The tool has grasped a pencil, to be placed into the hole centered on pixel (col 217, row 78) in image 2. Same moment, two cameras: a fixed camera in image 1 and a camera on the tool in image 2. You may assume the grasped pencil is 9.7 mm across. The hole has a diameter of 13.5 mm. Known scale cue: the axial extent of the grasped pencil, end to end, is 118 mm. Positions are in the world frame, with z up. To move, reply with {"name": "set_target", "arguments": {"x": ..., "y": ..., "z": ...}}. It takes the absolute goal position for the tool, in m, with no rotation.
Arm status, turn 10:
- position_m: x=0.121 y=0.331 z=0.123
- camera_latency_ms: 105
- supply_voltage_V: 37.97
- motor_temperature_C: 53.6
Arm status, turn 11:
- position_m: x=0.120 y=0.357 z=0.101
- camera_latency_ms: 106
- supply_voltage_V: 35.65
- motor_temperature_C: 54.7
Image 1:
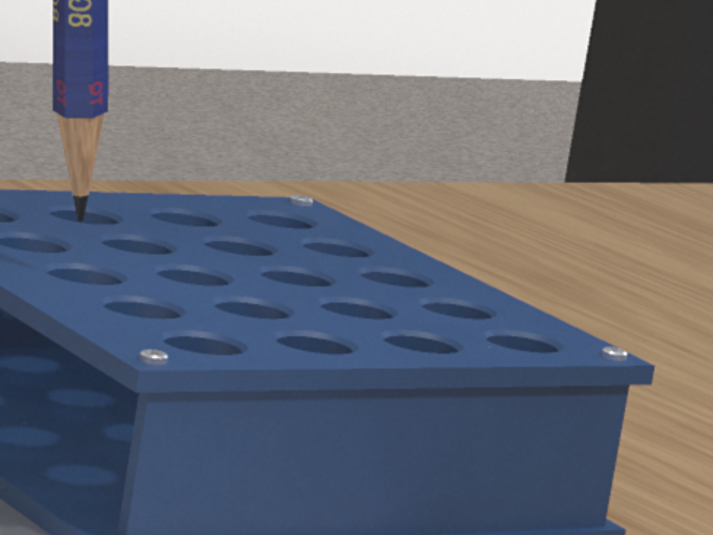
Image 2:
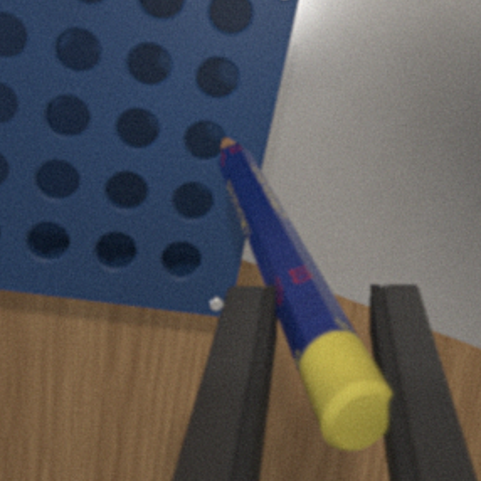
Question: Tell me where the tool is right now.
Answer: x=0.120 y=0.357 z=0.101
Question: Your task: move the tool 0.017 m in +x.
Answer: {"name": "set_target", "arguments": {"x": 0.137, "y": 0.357, "z": 0.101}}
